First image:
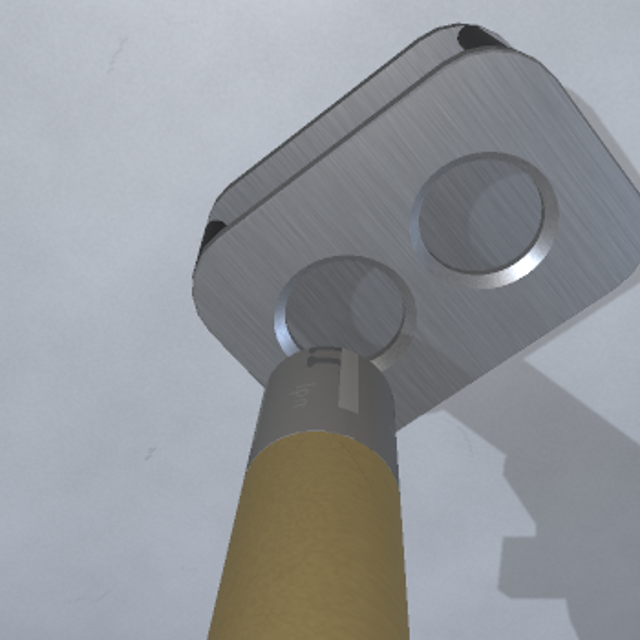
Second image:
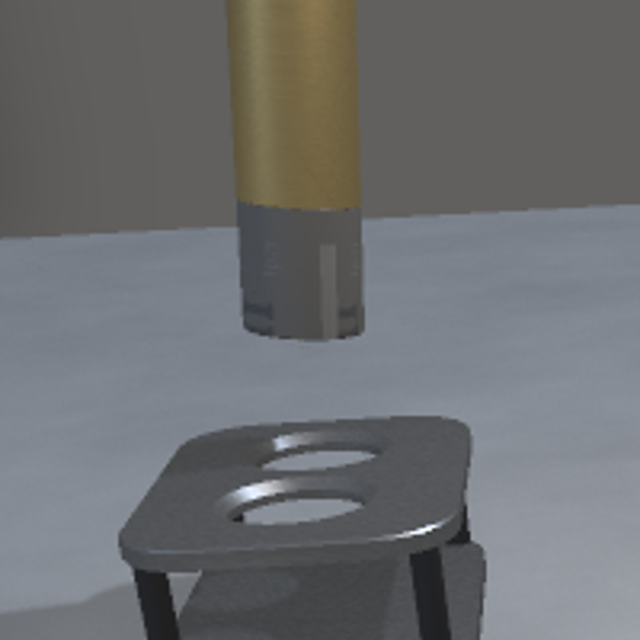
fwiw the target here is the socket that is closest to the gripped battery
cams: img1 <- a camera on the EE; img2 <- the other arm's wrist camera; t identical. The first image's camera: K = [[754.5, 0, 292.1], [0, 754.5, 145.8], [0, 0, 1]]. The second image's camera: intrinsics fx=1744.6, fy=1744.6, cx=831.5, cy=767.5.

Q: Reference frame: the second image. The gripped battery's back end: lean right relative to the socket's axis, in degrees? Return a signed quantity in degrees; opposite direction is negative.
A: 6
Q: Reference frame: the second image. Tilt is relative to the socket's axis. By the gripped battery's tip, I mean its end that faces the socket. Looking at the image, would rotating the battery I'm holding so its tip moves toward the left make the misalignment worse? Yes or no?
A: Yes
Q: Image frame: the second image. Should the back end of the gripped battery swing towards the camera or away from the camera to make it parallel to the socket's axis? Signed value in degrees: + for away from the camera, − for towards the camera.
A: -1
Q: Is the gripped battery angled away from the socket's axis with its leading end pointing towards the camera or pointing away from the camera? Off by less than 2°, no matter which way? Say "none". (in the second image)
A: none
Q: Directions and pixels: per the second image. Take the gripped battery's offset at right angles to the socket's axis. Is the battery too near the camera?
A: No
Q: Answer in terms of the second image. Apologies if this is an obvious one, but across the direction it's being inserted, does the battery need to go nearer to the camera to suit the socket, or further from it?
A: nearer
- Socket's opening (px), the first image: (345,319)
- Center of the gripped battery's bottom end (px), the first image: (328,404)
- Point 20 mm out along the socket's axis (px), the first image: (353,386)
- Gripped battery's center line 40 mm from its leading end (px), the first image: (311,614)
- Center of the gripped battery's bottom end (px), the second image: (304,330)
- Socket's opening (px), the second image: (317,449)
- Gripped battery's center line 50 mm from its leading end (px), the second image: (292,29)
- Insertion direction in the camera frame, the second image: [0.02, 0.90, 0.44]
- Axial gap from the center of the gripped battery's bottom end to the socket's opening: 20.5 mm
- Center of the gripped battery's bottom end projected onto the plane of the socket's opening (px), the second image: (321,441)
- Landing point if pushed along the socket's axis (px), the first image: (323,334)
